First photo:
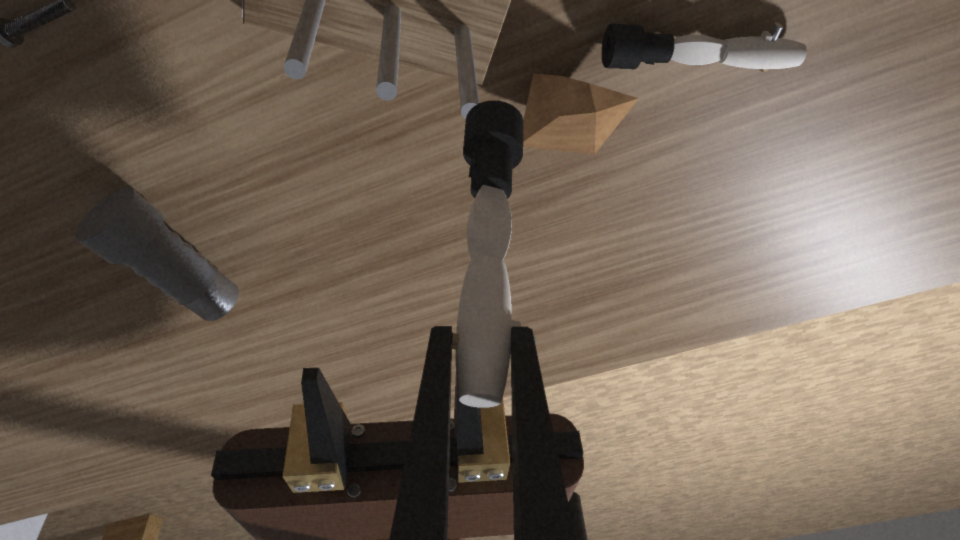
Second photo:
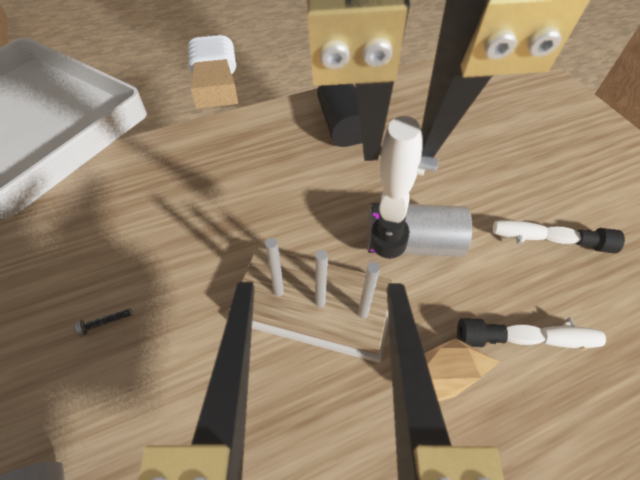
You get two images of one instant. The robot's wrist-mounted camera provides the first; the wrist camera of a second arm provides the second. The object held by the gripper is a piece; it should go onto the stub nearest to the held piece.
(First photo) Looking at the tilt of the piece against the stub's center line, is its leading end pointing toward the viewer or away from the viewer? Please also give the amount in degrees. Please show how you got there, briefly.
If it were straight, the piece would be seen about 34° from end-on
It's seen about 44° from end-on
Its rear end leans 44 - 34 = 10° away from the viewer, so its leading end points toward the viewer
Final answer: 10 degrees toward

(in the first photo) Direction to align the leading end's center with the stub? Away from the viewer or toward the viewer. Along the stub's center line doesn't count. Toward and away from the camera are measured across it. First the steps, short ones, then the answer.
The first photo: leading end at (494, 122), stub at (470, 111)
The second photo: leading end at (389, 242), stub at (373, 267)
Let g be the gap along the axis, d the offset away from the first photo's camera, and s the offset to the right in the first photo
s ≈ 6.4 mm
In the first photo it looks 3.5 mm out along the axis: 0.54 g + 0.84 d - 0.03 s = 3.5
In the second photo it looks 12.6 mm out along the axis: 0.53 g - 0.78 d + 0.35 s = 12.6
Solving: g = 13.4 mm, d = -4.2 mm
Final answer: away

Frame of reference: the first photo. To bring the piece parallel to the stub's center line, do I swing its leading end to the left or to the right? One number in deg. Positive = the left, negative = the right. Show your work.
Leading end at (494, 122)
50 mm back along its center line: (486, 276)
If it were straight, that would be at (514, 251)
The difference has a component of 30.5 px to the left
At about 4.45 px/mm, that's 30.5 / 4.45 = 6.9 mm
Its rear end leans asin(6.9 / 50) = 8° that way, so its leading end points to the right
Final answer: 8
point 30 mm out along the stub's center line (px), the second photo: (382, 230)
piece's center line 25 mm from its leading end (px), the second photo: (392, 217)
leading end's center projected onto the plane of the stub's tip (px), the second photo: (384, 258)
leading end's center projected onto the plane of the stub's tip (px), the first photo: (490, 96)

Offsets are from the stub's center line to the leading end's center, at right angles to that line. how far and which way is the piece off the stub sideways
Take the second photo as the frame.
4.0 mm right

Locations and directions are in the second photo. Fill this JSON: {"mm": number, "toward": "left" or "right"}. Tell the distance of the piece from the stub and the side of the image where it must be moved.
{"mm": 4.0, "toward": "left"}
